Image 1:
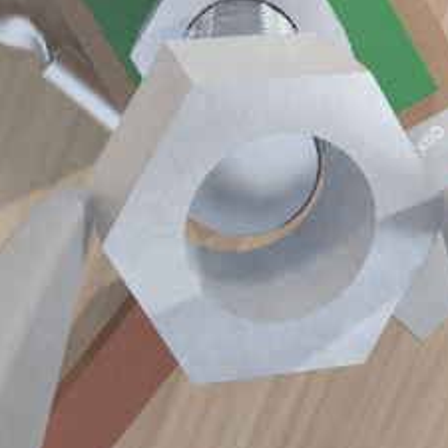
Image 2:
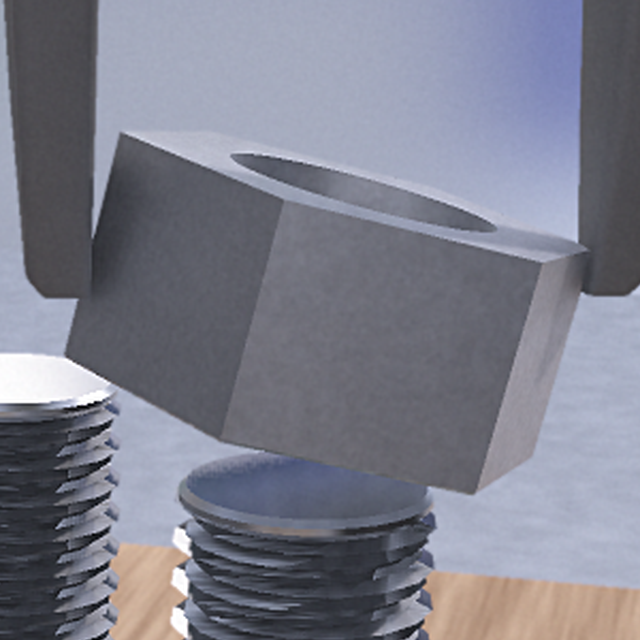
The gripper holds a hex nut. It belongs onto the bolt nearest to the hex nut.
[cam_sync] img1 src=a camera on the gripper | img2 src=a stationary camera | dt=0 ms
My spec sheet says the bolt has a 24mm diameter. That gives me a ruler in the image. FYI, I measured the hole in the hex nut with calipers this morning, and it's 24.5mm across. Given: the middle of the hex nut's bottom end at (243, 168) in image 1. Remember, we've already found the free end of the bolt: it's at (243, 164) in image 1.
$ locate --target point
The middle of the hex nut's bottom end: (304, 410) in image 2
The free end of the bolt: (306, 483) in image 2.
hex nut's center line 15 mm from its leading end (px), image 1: (270, 211)
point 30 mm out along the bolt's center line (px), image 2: (318, 151)
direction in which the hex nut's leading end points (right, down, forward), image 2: [-0.27, 0.95, 0.19]
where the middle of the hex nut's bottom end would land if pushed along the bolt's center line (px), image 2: (302, 478)
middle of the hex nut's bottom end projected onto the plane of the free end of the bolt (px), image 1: (243, 152)
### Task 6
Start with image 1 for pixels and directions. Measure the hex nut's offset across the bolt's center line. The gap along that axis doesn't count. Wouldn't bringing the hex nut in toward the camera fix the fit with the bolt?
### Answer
No
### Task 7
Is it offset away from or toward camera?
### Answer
Toward
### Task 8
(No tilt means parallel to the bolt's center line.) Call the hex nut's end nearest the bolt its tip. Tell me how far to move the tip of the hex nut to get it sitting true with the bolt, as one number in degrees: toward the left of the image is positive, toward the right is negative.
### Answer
-13.2°
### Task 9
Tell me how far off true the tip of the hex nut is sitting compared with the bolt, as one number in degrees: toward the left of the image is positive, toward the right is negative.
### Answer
13.2°
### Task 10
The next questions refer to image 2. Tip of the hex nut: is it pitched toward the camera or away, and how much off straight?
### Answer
Toward, 2.5°
